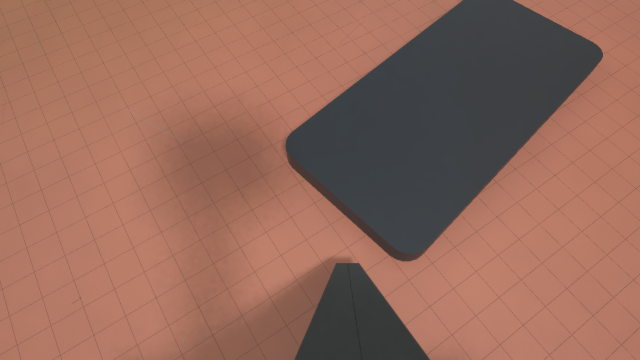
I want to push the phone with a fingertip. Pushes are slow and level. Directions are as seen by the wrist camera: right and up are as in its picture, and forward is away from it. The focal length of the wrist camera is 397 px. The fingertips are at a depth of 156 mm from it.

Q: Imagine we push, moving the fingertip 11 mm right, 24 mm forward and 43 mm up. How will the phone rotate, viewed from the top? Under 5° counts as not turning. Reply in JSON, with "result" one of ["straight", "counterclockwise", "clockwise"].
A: {"result": "clockwise"}

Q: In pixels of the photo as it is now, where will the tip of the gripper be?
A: [368, 162]

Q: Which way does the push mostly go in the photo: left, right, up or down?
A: up

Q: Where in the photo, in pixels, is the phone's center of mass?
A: [452, 100]

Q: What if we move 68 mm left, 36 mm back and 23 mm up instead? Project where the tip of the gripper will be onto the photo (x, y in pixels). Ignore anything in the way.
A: [127, 219]

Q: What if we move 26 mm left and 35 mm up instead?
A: [281, 180]
